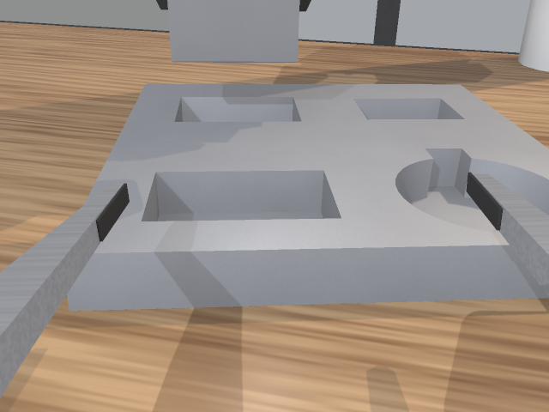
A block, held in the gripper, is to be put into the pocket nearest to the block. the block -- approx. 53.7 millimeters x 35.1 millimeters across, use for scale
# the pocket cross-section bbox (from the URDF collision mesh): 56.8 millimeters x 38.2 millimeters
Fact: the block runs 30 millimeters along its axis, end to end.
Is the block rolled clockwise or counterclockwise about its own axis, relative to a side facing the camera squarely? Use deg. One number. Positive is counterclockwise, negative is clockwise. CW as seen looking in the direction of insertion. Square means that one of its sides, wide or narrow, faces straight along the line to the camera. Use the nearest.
0.2
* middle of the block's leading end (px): (234, 53)
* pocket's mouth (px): (238, 108)
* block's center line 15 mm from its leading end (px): (234, 19)
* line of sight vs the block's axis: 77.9°
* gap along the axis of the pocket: 25.8 mm
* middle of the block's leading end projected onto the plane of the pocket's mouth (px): (235, 108)
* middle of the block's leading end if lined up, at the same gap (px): (237, 53)
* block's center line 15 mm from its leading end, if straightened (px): (234, 19)
